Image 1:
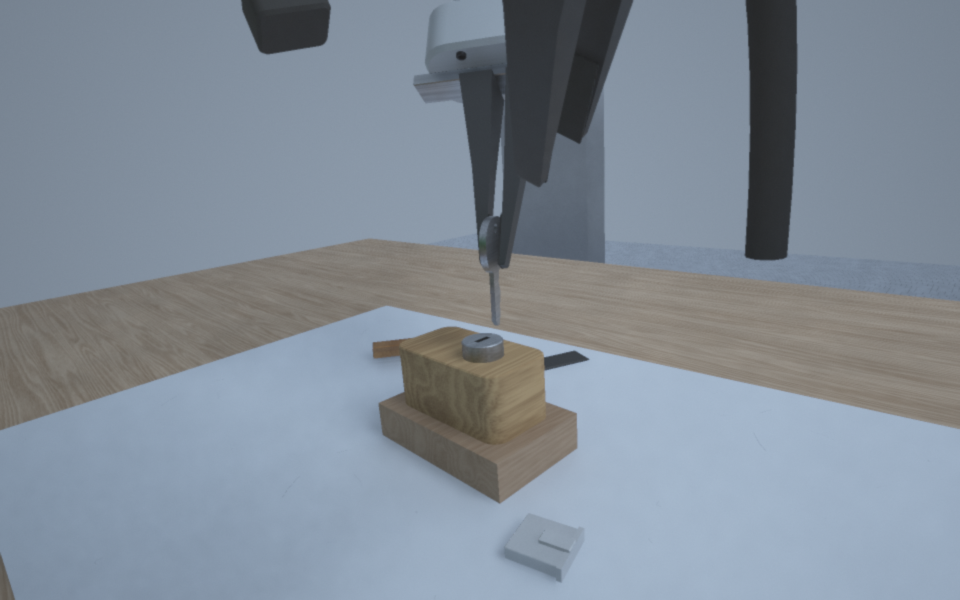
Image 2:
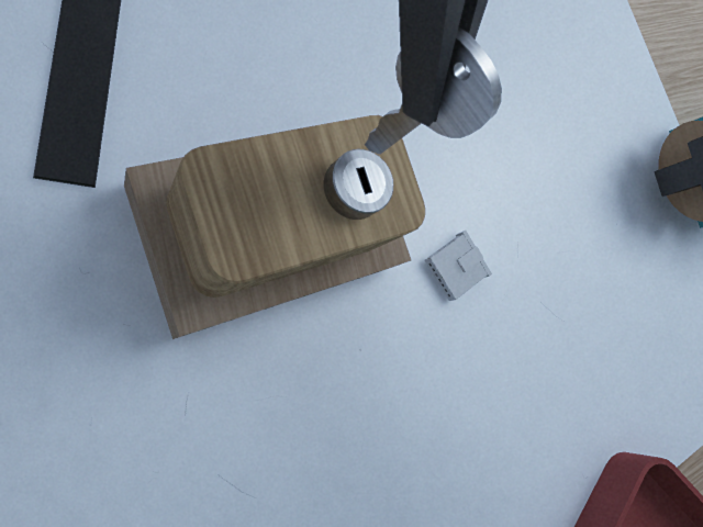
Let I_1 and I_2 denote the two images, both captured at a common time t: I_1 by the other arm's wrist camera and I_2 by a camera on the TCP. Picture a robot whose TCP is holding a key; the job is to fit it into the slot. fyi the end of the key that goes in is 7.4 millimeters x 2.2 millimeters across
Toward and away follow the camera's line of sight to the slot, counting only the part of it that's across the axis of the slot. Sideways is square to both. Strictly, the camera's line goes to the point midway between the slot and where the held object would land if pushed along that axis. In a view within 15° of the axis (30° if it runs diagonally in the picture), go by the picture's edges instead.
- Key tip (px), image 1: (497, 324)
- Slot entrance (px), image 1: (482, 339)
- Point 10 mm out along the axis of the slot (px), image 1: (480, 318)
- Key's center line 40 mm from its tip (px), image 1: (492, 239)
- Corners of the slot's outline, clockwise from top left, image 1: (473, 341), (486, 336), (490, 337), (478, 342)
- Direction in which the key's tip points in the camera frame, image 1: [0.06, 0.96, 0.29]
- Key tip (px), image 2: (369, 145)
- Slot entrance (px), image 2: (364, 180)
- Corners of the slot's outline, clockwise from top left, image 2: (355, 168), (364, 166), (373, 192), (364, 194)
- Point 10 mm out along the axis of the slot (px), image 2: (379, 169)
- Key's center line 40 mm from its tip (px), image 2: (452, 79)
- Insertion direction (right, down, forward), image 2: [-0.40, 0.17, 0.90]
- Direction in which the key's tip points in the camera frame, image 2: [-0.42, 0.17, 0.89]
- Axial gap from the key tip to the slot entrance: 5.4 mm
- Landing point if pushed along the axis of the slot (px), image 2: (361, 152)
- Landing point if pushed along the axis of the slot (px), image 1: (497, 335)
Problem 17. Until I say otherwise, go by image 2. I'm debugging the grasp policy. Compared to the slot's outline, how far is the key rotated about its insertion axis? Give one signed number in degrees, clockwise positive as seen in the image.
-24°
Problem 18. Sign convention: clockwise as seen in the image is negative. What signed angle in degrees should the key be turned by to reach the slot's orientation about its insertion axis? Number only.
-24
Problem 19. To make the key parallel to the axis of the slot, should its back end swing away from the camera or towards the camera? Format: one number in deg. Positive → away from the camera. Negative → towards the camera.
-1
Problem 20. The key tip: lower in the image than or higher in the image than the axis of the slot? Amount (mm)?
Higher, 6.9 mm
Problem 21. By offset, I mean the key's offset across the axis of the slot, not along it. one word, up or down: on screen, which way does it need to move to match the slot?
down
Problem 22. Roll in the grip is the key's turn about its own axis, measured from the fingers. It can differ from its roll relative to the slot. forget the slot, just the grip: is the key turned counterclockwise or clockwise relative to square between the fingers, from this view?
clockwise
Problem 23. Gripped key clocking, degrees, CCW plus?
-6°
